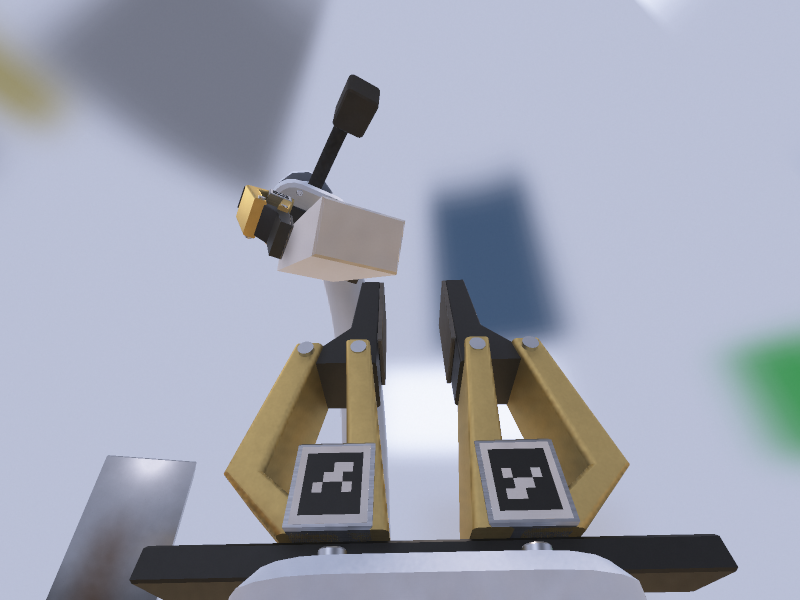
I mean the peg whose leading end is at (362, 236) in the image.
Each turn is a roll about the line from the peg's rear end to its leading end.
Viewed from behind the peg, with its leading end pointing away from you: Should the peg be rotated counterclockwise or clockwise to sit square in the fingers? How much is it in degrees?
6.6 degrees counterclockwise
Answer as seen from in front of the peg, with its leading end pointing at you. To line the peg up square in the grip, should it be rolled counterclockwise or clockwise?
clockwise
